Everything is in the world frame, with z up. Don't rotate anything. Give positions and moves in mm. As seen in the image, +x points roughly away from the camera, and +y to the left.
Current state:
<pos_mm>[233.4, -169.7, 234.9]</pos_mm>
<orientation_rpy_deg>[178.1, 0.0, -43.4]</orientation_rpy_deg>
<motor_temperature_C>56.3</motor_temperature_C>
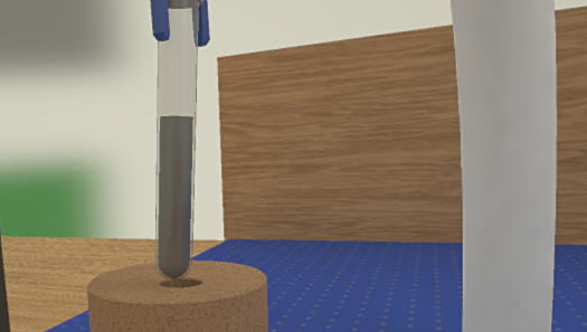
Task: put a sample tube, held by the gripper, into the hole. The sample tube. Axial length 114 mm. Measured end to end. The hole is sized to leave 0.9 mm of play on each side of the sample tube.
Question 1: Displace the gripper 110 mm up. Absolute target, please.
[233.4, -169.7, 344.9]
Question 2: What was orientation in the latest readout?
[178.1, 0.0, -43.4]
